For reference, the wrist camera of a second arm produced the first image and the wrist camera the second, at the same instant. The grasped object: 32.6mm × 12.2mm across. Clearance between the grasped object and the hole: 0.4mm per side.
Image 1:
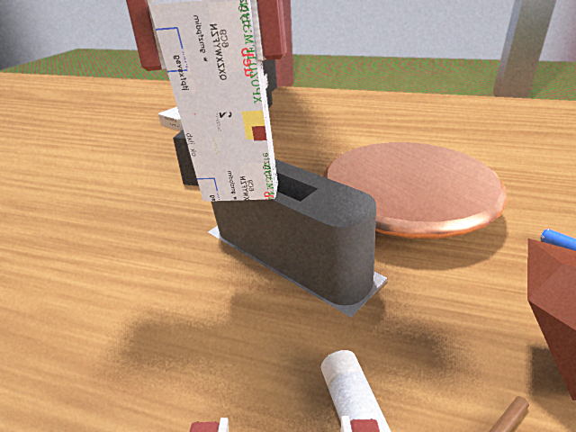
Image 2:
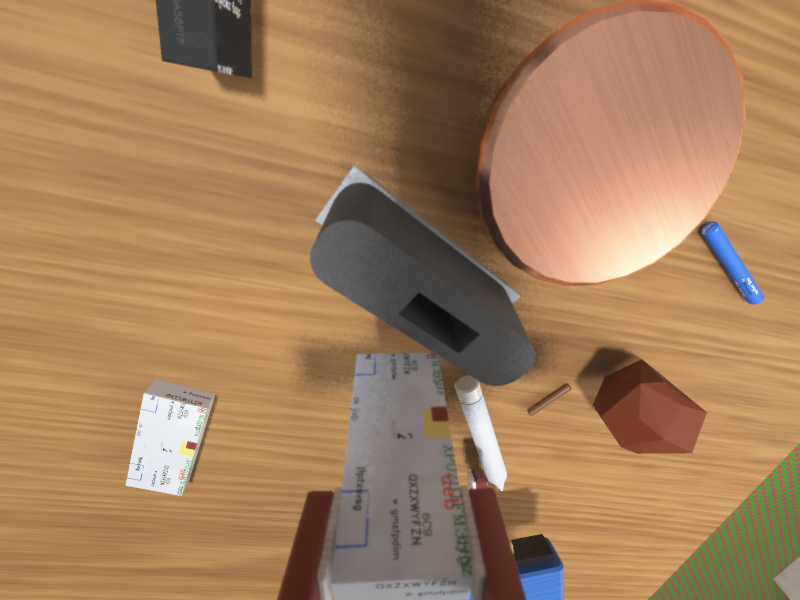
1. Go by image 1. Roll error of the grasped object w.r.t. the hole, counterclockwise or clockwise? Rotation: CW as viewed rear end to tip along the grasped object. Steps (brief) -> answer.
Across its tip, its midline runs from (206, 193) to (276, 191)
Matched to the hole, that would run from (218, 181) to (266, 204)
So it's rolled about 38° counterclockwise
Answer: counterclockwise
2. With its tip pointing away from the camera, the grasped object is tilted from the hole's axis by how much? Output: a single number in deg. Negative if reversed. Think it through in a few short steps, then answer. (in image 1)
If it were straight, the grasped object would be seen about 58° from end-on
It's seen about 57° from end-on
Its rear end leans 58 - 57 = 1° towards the camera, so its tip points away from the camera
Answer: +1
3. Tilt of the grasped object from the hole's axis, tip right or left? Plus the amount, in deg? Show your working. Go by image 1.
Tip at (241, 192)
50 mm back along its center line: (219, 83)
If it were straight, that would be at (218, 83)
The difference has a component of 1.3 px right
At about 2.66 px/mm, that's 1.3 / 2.66 = 0.5 mm
Its rear end leans asin(0.5 / 50) = 1° that way, so its tip points left
Answer: 1 degree left
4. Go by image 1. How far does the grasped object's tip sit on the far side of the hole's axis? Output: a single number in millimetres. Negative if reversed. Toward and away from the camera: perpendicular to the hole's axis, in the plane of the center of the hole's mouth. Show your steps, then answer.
Image 1: tip at (241, 192), hole at (283, 184)
Image 2: tip at (397, 364), hole at (440, 324)
Let g be the gap along the axis, d the offset away from image 1's camera, and s the offset to the right in image 1
s ≈ -20.4 mm
In image 1 it looks -1.2 mm out along the axis: 0.85 g + 0.53 d + 0.03 s = -1.2
In image 2 it looks 13.4 mm out along the axis: 0.59 g - 0.81 d - 0.02 s = 13.4
Solving: g = 6.4 mm, d = -11.4 mm
Answer: -11.4
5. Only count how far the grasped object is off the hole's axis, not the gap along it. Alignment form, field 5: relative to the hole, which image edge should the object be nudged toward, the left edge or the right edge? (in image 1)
Right edge
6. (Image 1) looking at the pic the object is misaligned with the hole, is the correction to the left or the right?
to the right
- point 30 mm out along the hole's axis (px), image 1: (276, 127)
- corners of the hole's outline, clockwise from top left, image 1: (251, 180), (268, 169), (318, 188), (300, 201)
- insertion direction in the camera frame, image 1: [0.09, 0.79, 0.61]
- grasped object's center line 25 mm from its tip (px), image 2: (398, 412)
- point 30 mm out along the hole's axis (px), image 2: (448, 375)
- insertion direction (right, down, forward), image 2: [-0.04, -0.52, 0.85]
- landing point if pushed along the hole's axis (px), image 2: (397, 354)
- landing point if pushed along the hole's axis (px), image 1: (243, 204)
